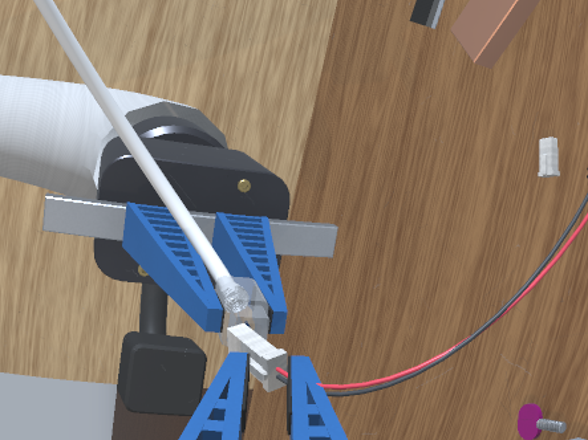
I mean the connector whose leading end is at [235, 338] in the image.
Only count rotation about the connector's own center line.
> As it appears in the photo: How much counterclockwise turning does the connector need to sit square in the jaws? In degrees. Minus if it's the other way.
-5.0
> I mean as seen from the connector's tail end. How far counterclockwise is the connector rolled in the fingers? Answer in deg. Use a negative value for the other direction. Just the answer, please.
5.0
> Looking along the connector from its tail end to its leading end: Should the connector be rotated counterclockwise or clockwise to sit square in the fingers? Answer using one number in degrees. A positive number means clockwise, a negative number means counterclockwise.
5.0
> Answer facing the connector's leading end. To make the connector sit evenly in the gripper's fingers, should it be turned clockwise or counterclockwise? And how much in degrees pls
Counterclockwise, 5.0°
